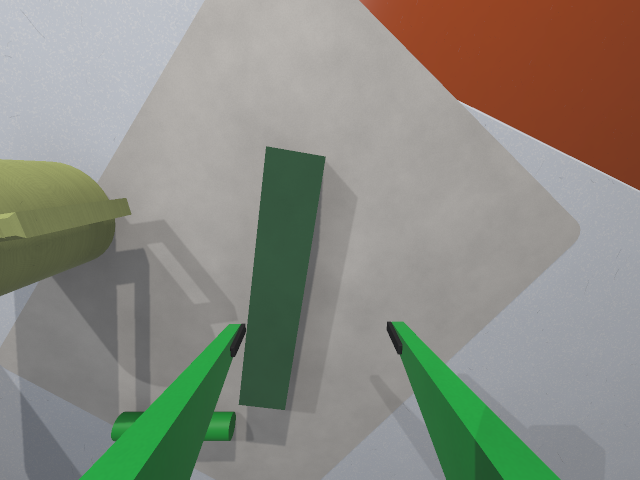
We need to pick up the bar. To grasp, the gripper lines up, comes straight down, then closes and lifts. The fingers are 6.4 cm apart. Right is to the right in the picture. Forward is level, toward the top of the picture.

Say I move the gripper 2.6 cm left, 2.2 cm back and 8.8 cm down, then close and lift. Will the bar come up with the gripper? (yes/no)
yes

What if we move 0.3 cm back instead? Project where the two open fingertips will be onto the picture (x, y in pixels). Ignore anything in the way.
(246, 333) and (386, 331)

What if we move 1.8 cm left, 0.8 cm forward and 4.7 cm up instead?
(132, 401) and (369, 397)

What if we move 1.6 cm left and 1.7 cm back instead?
(214, 360) and (350, 358)

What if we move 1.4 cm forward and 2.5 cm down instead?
(256, 276) and (375, 275)
